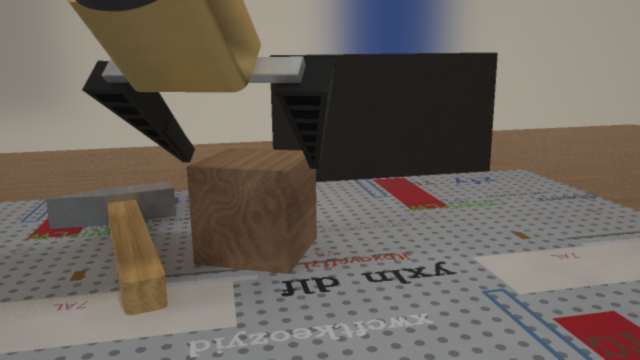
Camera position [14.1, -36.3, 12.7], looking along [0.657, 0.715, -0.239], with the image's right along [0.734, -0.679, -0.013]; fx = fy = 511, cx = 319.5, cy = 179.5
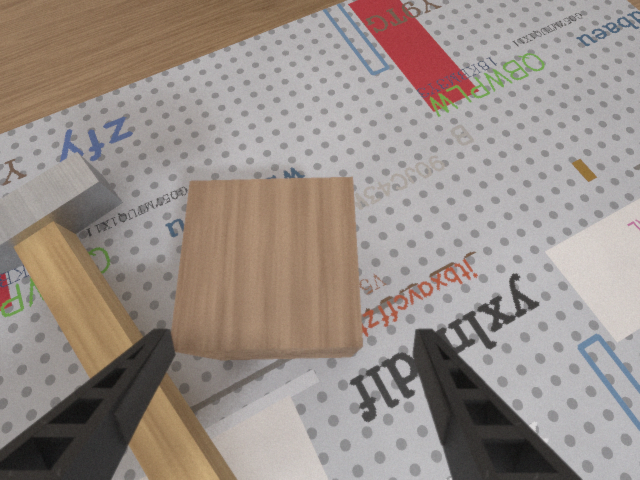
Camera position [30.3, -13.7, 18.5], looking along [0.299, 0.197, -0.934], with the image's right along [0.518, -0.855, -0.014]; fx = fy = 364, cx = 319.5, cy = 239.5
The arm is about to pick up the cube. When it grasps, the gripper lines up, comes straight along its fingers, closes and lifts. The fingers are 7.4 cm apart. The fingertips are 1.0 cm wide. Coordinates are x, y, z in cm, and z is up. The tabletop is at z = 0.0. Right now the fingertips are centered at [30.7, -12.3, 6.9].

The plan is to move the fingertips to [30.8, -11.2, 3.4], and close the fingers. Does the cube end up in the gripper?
Yes
